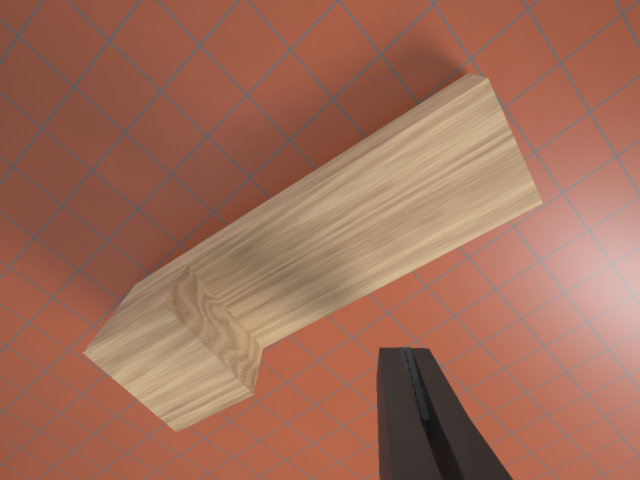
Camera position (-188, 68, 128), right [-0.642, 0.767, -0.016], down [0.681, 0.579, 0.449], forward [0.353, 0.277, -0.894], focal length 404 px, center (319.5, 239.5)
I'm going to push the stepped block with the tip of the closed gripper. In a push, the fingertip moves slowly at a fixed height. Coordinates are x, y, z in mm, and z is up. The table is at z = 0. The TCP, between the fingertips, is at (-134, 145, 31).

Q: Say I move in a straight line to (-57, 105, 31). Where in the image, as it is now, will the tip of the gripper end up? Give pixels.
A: (166, 430)

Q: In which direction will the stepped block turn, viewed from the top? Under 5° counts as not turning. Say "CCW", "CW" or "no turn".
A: no turn
